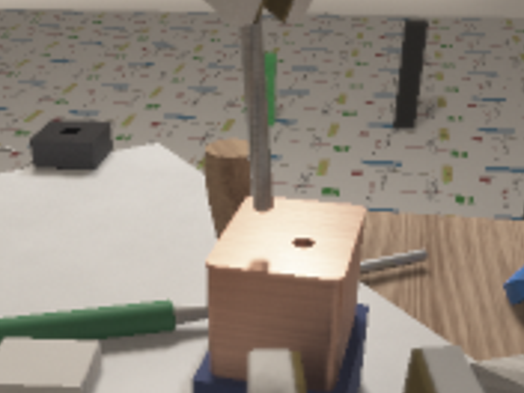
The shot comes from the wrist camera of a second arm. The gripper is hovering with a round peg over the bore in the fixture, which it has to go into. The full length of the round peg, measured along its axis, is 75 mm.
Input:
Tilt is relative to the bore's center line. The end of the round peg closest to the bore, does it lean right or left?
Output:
It leans right.
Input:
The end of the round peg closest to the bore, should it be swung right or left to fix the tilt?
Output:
It should be swung left.
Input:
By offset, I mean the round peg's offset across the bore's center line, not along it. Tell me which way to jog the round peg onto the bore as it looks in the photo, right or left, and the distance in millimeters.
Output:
Right, 13 millimeters
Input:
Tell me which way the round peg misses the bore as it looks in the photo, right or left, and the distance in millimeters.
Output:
Left, 13 millimeters
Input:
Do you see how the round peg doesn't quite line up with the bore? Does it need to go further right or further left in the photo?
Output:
It needs to go further right.
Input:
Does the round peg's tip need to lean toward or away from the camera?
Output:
It needs to lean toward the camera.
